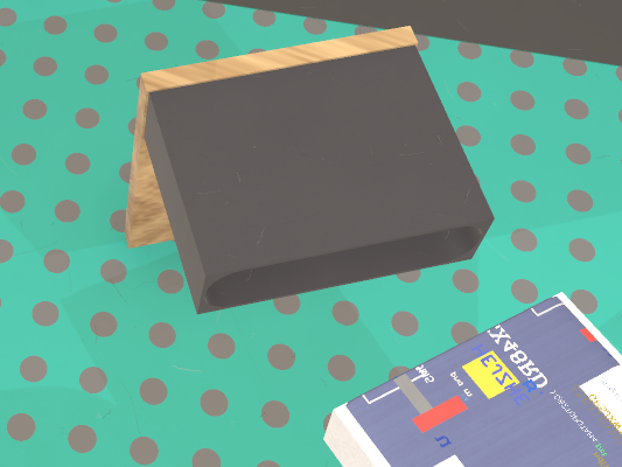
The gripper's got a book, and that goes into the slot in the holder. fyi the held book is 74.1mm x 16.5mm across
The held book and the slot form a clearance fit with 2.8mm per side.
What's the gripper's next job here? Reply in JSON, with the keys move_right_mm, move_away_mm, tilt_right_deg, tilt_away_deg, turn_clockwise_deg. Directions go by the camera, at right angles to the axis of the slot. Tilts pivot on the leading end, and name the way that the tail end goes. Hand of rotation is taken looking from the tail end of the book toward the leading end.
{"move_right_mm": -15.9, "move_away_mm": 9.2, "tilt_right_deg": -18, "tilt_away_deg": 1, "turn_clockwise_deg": -4}

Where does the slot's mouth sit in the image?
(344, 267)

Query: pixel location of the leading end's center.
(446, 363)

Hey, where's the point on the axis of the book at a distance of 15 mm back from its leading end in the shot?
(486, 410)

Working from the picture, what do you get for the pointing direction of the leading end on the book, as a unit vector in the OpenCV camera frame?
[-0.47, -0.64, 0.61]

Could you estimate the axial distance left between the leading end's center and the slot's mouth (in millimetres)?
37.0 mm

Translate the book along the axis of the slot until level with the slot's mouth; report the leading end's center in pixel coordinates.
(395, 235)

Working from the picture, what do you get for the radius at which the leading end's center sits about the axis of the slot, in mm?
18.3 mm
